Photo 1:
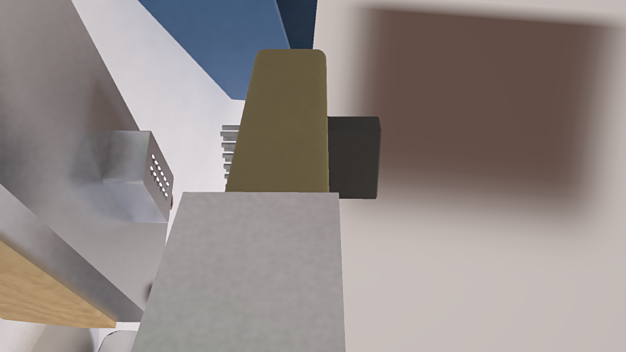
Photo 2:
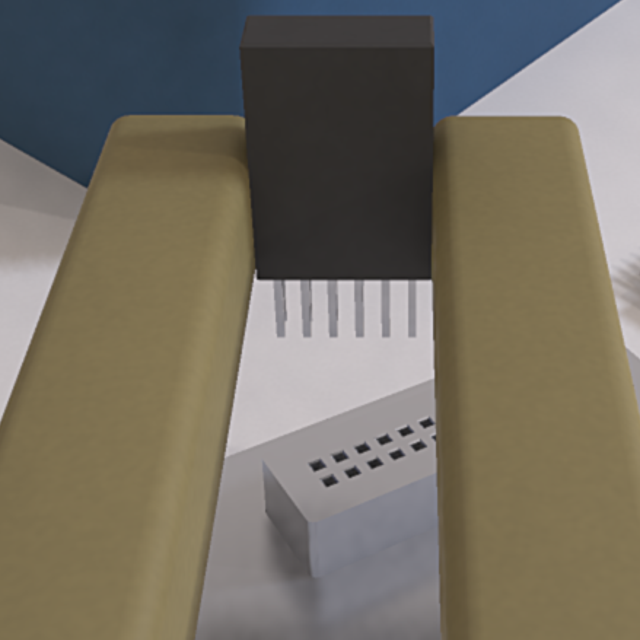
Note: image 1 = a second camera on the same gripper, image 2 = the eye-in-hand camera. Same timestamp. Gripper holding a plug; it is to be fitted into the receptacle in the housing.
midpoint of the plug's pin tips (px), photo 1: (223, 157)
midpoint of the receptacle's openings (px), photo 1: (159, 179)
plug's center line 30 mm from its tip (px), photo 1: (369, 158)
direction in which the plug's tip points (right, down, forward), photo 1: [-1.00, -0.01, 0.01]
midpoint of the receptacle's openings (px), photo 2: (379, 450)
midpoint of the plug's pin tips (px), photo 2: (346, 327)
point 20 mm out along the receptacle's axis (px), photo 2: (376, 289)
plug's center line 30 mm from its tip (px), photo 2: (338, 47)
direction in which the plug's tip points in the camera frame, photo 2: [0.01, 0.83, 0.56]
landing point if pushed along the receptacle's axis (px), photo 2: (349, 426)
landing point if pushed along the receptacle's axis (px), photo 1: (161, 157)
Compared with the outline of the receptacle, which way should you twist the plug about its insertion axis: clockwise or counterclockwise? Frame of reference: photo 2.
Twist it counterclockwise.
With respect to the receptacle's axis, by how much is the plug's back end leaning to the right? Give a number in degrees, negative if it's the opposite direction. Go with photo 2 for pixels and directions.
0
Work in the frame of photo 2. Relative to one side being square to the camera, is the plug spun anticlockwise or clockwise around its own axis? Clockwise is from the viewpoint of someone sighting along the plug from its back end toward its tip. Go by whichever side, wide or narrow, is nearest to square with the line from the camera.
clockwise
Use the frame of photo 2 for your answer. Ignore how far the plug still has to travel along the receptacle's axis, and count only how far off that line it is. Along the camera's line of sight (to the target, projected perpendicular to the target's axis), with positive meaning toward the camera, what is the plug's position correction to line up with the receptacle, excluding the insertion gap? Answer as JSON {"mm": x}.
{"mm": 3.7}
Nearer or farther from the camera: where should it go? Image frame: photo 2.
nearer
